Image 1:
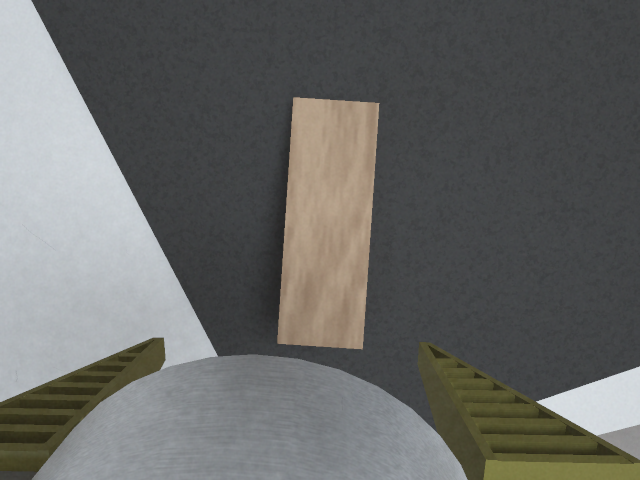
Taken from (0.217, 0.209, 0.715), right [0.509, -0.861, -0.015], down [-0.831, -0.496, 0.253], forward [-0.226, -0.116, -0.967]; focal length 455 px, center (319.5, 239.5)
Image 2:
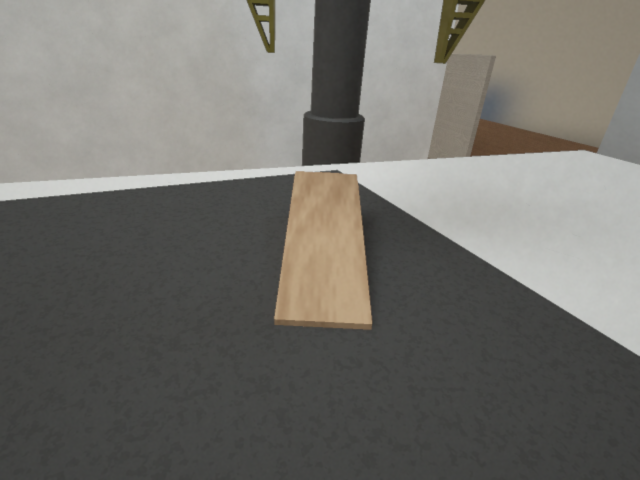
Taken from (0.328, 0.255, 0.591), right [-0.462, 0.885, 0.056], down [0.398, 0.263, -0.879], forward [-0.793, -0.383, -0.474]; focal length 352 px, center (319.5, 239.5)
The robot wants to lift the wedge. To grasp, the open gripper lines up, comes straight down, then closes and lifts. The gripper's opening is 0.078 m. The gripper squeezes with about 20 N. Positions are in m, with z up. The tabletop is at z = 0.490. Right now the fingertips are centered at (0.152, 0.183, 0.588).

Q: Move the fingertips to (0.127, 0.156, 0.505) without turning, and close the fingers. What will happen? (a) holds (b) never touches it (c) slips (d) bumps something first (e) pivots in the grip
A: a

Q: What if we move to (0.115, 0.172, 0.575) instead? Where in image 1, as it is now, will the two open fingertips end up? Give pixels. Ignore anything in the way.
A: (159, 424) and (377, 429)

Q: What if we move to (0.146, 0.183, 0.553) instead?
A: (189, 316) and (391, 320)

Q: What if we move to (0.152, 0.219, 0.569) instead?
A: (89, 272) and (319, 276)

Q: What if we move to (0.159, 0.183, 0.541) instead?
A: (212, 278) and (405, 281)

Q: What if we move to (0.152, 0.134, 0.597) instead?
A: (300, 438) and (560, 444)

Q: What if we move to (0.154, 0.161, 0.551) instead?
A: (249, 324) and (448, 328)

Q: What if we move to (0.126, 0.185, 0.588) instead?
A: (123, 407) and (367, 412)
